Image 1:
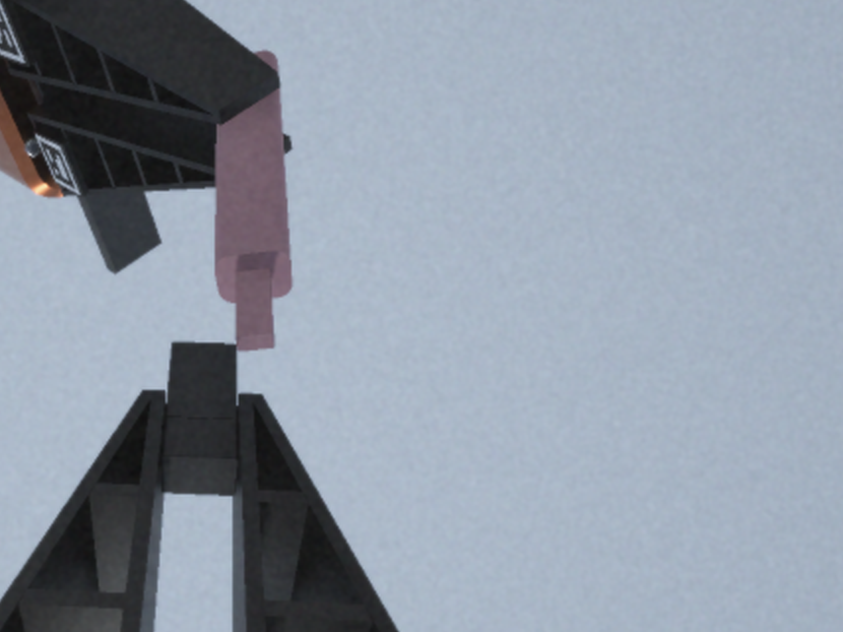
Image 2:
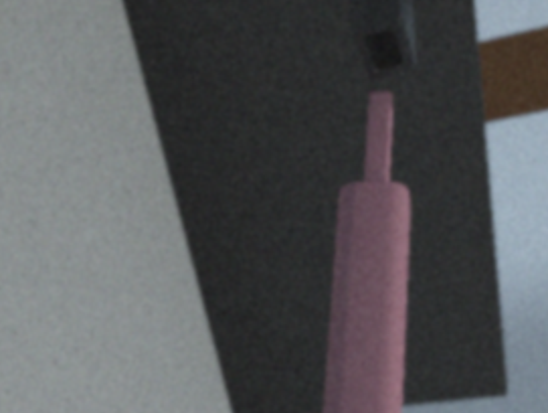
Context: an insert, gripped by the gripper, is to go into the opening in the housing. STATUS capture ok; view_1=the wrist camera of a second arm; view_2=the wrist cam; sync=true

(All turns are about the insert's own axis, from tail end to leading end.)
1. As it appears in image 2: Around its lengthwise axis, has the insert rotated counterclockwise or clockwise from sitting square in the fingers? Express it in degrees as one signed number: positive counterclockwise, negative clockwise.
5
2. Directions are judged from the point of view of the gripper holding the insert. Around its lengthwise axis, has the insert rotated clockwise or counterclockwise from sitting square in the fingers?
Counterclockwise
